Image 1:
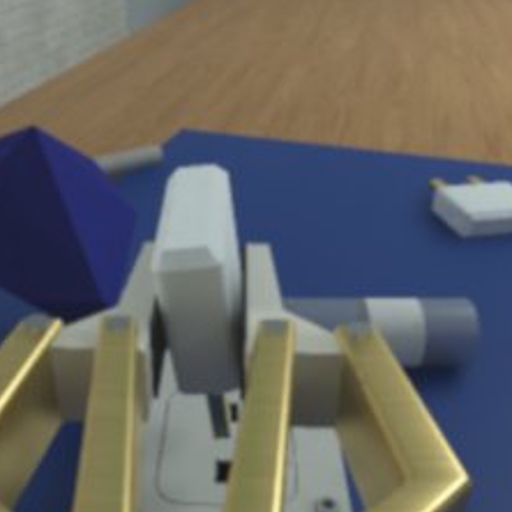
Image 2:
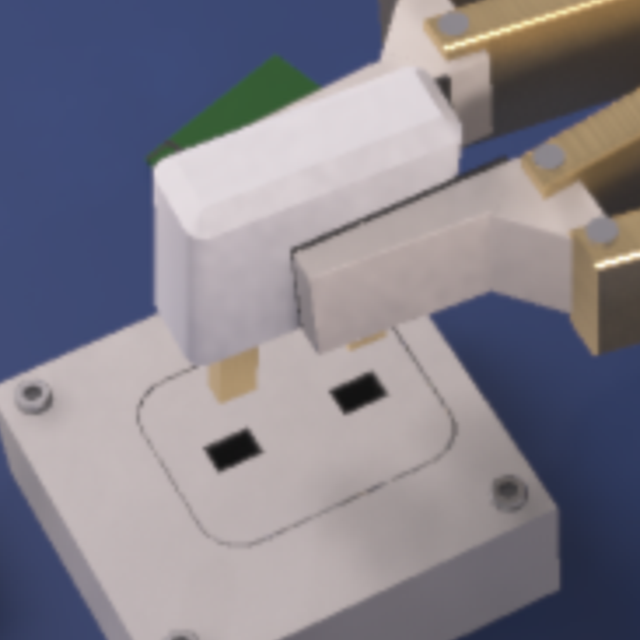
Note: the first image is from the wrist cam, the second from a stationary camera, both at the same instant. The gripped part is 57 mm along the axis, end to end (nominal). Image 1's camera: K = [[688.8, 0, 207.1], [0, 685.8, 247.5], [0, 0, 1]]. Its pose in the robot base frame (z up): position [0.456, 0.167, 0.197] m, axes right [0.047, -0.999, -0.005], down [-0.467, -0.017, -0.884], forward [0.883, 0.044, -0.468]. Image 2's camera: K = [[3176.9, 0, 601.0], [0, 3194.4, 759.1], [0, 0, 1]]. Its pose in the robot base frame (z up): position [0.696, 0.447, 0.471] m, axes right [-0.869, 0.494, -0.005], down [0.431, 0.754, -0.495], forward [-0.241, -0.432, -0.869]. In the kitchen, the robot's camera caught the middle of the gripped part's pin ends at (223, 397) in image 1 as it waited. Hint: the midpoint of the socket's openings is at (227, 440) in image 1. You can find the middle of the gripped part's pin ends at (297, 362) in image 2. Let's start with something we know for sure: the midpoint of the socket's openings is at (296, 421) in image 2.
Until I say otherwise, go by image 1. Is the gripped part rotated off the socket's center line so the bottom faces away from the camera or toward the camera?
Away

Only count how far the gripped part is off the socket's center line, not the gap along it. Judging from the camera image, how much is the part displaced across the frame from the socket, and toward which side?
1.0 mm toward the left

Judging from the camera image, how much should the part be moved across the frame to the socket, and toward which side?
1.0 mm toward the right

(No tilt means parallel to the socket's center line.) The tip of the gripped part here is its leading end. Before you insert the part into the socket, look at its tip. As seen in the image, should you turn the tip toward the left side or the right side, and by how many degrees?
The left side, 7 degrees

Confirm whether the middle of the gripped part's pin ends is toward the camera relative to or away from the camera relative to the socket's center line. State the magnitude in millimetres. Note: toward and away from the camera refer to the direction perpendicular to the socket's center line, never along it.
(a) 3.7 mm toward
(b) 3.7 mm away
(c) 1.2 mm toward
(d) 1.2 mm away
c
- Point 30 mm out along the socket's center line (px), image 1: (228, 349)
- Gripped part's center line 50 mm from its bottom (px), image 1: (195, 230)
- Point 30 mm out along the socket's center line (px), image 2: (278, 302)
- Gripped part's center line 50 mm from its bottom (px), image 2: (308, 167)
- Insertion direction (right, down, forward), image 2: [0.00, 0.49, 0.87]
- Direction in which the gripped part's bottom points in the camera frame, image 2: [-0.12, 0.42, 0.90]
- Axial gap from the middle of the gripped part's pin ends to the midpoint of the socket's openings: 15.6 mm
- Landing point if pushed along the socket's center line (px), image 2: (306, 422)
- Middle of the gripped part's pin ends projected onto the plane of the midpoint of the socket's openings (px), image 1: (223, 443)

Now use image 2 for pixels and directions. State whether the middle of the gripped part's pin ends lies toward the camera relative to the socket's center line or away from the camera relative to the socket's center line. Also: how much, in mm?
Toward, 0.5 mm
